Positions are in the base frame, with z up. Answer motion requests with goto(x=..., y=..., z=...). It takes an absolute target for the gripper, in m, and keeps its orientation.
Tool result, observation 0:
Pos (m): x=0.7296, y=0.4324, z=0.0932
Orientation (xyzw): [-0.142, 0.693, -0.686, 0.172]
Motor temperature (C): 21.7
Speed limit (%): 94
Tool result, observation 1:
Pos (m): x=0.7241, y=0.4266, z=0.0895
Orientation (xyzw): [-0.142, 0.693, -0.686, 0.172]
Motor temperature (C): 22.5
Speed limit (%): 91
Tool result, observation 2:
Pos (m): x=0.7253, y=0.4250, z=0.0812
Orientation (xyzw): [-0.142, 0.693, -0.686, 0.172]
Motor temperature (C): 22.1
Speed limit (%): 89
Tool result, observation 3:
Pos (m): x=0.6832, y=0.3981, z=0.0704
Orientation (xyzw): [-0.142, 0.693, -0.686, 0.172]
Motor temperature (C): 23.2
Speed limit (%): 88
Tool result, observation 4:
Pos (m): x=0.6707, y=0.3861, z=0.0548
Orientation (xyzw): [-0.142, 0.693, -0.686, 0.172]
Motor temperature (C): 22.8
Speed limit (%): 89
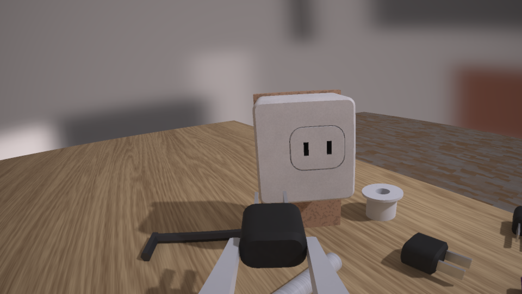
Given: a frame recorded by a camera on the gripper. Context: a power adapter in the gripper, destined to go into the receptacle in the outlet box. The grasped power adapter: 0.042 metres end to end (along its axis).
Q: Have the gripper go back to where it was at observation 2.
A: goto(x=0.7253, y=0.4250, z=0.0812)

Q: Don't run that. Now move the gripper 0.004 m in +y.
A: goto(x=0.6707, y=0.3901, z=0.0548)
